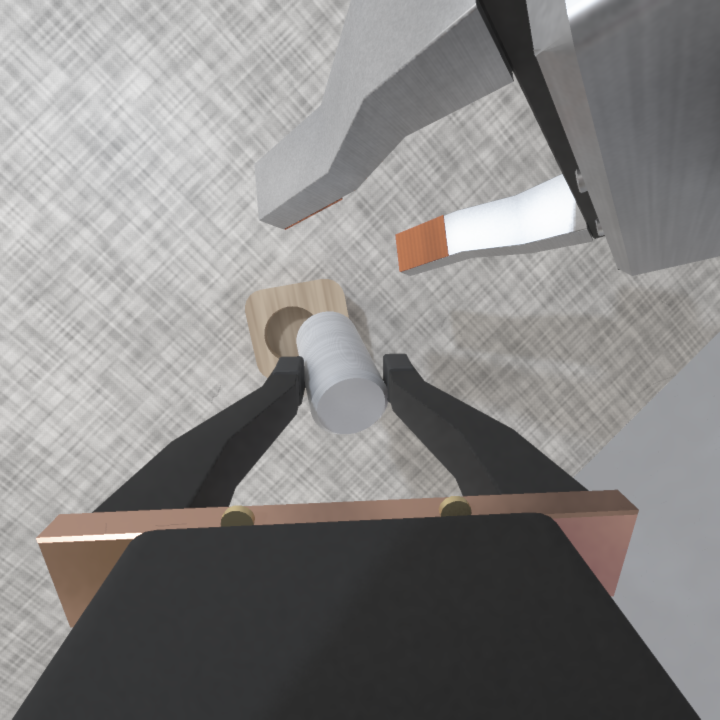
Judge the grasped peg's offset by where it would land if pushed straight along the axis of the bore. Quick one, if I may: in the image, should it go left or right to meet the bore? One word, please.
left
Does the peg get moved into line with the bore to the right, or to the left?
left
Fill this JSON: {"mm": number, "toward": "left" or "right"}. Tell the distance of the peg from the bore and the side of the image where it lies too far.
{"mm": 17.5, "toward": "right"}
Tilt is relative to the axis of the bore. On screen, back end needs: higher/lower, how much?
Higher, 24°
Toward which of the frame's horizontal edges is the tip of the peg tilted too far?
Toward the top edge
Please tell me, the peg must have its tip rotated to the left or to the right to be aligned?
To the right.
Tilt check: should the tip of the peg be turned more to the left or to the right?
right
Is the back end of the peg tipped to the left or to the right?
right
